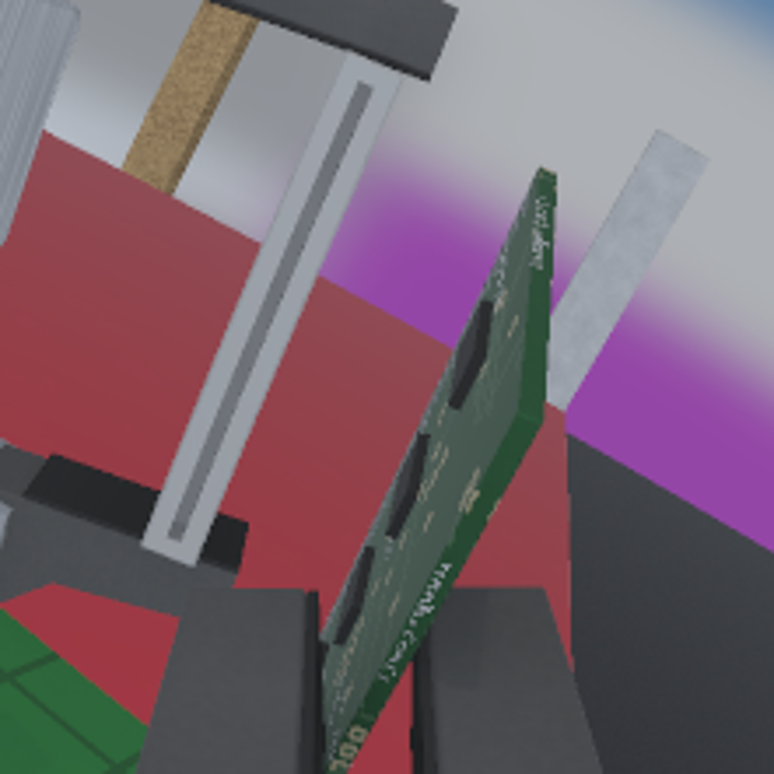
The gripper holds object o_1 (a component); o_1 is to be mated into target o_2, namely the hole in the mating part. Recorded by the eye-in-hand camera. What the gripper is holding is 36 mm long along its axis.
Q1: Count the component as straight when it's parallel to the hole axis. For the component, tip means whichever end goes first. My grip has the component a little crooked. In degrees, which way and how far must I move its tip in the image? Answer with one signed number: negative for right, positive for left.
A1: 9.2°
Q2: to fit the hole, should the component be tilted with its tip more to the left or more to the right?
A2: left
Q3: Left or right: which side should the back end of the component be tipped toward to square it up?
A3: Right
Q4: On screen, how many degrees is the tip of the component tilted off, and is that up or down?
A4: 17.7°, up
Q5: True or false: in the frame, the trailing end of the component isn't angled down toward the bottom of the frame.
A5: False
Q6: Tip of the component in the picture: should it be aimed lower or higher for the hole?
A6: lower
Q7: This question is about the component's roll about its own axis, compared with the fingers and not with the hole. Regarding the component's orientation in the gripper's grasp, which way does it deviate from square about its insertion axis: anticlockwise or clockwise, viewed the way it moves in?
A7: Clockwise
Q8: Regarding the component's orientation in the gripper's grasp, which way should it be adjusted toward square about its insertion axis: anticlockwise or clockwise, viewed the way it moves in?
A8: Anticlockwise
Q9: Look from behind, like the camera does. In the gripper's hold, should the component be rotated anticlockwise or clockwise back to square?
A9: It should be rotated anticlockwise by 19.4 degrees.
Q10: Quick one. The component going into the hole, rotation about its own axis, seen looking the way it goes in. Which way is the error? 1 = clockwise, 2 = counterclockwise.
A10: 2
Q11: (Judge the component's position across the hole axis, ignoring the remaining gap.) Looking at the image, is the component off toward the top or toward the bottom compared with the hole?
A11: It's off toward the bottom of the image.
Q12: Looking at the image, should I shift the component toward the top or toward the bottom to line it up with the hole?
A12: Shift it toward the top of the image.
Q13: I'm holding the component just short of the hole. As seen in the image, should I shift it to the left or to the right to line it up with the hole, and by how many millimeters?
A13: To the left, 17 mm
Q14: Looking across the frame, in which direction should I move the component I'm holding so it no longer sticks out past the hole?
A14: To the left.
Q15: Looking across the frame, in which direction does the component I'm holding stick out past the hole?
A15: To the right.
